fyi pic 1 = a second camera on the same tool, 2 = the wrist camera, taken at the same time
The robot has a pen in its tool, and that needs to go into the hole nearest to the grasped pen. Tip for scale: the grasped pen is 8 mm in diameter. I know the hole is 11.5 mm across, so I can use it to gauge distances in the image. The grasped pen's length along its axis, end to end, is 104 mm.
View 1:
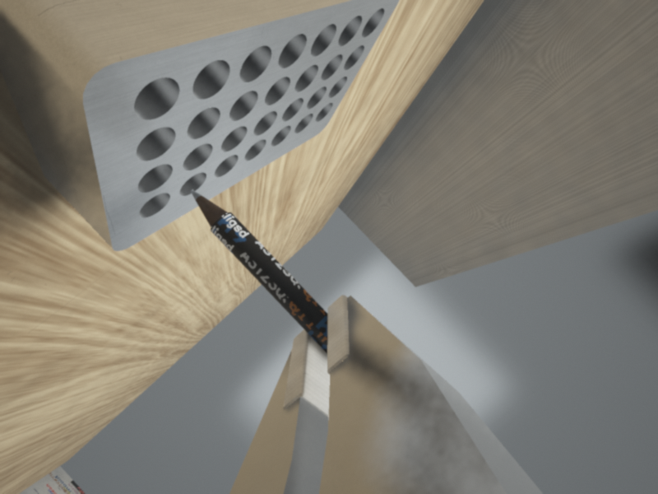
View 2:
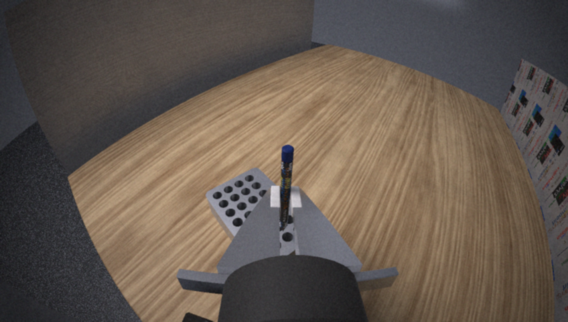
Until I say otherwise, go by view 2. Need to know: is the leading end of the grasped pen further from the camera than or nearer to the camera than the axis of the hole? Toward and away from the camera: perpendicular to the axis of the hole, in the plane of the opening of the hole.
further
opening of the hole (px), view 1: [155, 178]
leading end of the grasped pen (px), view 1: [191, 190]
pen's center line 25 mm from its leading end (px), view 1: [250, 252]
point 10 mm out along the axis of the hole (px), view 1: [179, 203]
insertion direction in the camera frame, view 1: [-0.69, -0.72, 0.02]
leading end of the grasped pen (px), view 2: [282, 231]
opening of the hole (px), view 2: [287, 237]
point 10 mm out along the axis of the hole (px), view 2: [288, 232]
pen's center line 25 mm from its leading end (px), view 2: [283, 217]
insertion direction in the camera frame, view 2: [-0.03, 0.74, 0.67]
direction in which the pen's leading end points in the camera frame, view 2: [-0.03, 0.74, 0.67]
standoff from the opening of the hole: 10 mm
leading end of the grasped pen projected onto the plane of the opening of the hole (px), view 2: [282, 235]
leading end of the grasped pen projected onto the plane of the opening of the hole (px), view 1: [168, 166]
